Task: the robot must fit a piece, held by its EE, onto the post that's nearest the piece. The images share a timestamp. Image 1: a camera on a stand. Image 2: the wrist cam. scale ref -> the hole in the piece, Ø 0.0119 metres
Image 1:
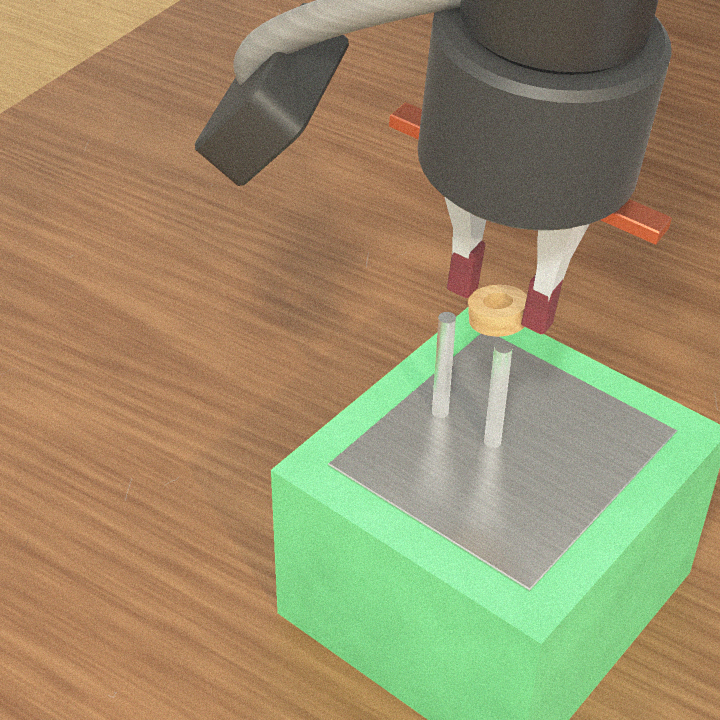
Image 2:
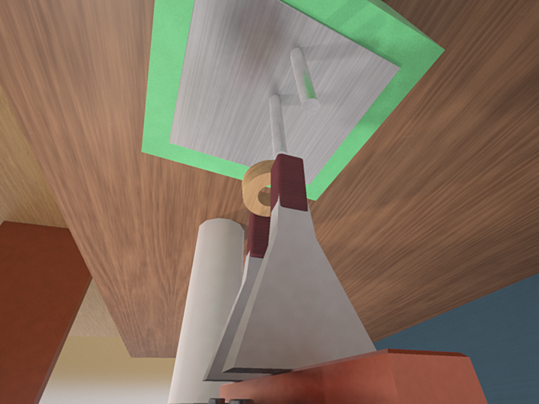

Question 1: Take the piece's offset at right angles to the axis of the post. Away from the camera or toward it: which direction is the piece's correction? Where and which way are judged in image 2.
Away from the camera.

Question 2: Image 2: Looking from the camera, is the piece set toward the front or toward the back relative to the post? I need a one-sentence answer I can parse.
It is set toward the front.

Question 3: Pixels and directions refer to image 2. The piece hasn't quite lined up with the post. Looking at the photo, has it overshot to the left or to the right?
It has overshot to the left.

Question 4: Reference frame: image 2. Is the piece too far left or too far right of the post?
left

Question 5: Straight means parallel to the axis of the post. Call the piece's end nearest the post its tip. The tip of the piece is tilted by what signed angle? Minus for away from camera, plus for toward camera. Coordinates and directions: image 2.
-7°

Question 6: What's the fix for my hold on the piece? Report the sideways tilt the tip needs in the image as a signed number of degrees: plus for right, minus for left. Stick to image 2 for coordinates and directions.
5°

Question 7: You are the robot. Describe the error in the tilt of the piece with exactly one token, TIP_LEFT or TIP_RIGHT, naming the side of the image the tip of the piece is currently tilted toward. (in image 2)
TIP_LEFT

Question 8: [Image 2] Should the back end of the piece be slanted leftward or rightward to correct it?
It should be slanted leftward.
